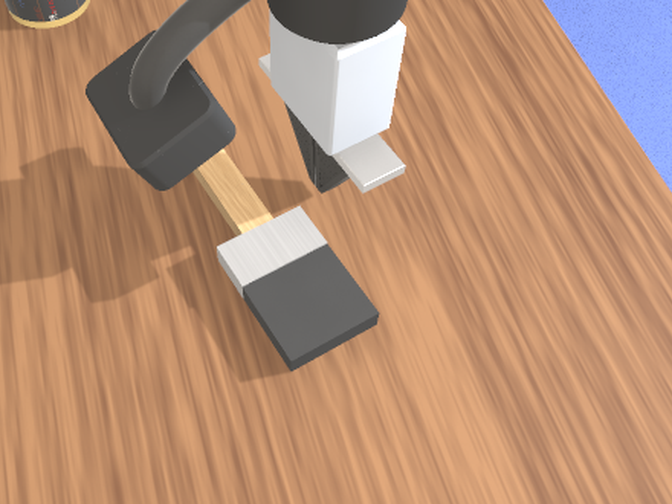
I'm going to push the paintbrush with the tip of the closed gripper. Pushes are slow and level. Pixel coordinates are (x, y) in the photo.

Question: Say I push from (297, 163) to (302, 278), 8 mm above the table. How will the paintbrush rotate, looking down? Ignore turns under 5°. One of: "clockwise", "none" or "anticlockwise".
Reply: clockwise
